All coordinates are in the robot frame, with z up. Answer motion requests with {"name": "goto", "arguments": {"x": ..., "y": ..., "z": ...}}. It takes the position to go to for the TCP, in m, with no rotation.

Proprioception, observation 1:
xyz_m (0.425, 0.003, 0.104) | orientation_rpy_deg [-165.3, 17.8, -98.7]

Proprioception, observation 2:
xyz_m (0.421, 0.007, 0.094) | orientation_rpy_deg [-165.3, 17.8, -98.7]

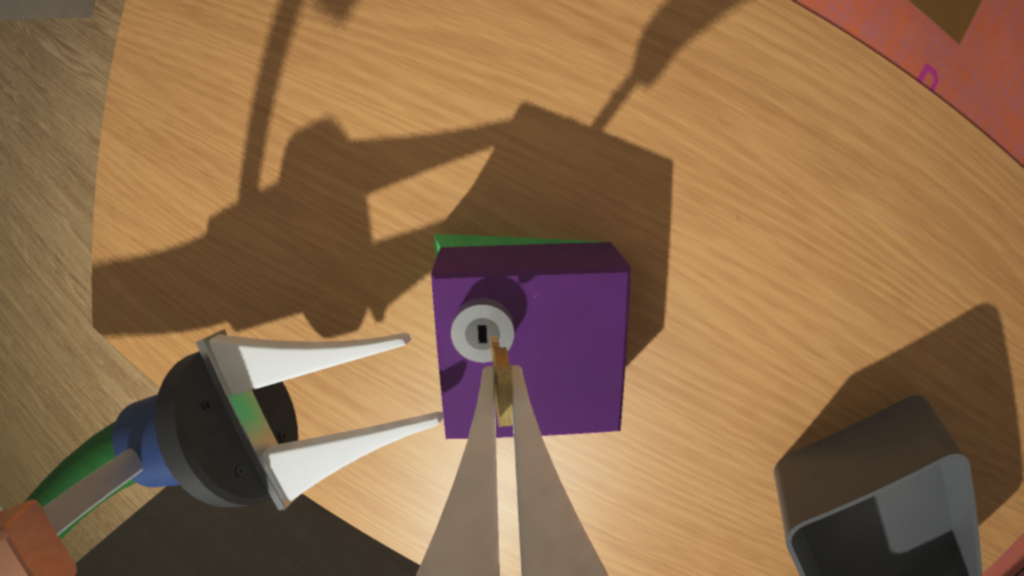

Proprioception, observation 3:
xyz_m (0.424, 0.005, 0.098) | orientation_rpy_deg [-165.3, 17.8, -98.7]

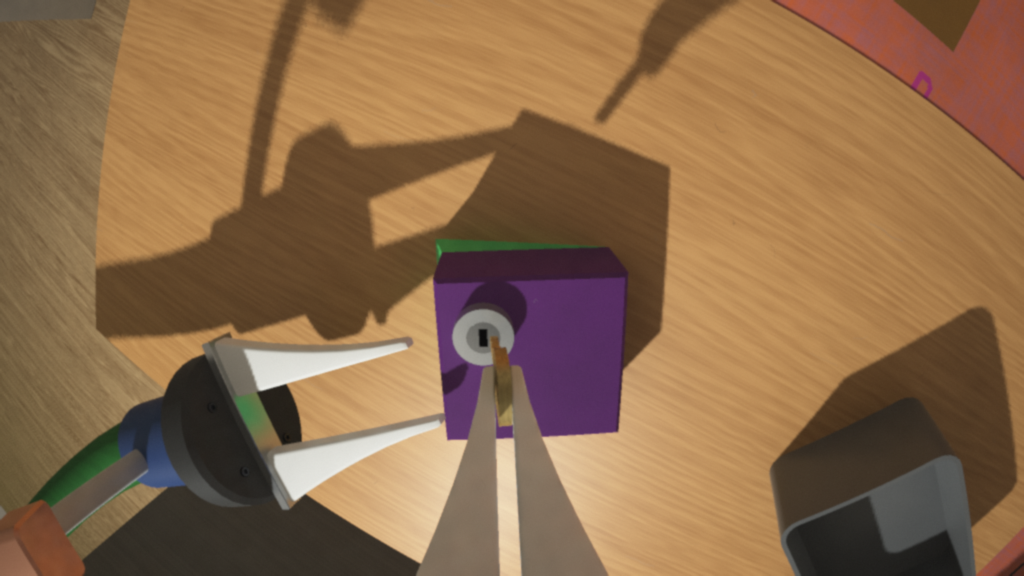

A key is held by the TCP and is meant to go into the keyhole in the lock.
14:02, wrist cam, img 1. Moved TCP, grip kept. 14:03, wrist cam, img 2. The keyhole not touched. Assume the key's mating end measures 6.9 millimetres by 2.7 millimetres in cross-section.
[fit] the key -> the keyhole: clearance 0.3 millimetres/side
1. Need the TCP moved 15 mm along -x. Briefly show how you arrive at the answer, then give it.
Now at (0.424, 0.005, 0.098)
Move by (-0.015, 0.000, 0.000)
x: 0.424 - 0.015 = 0.409
y: 0.005 + 0.000 = 0.005
z: 0.098 + 0.000 = 0.098
Answer: {"name": "goto", "arguments": {"x": 0.409, "y": 0.005, "z": 0.098}}
